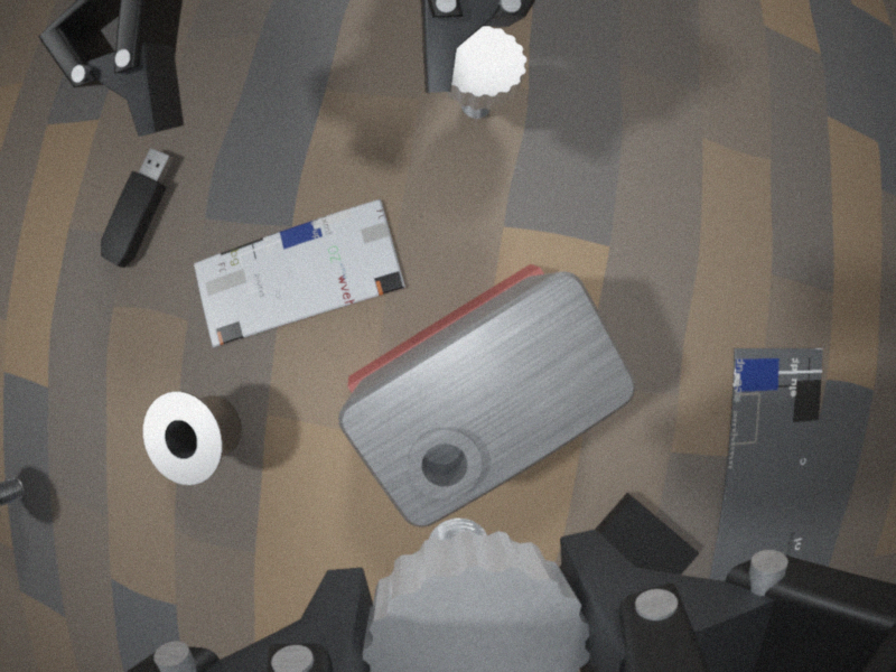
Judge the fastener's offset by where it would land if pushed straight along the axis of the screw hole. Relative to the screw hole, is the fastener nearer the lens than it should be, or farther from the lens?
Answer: Farther

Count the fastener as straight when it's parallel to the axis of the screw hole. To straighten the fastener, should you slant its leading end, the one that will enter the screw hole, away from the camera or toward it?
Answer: toward

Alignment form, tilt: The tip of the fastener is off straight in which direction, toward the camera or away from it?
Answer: The tip is off straight by 4° away from the camera.
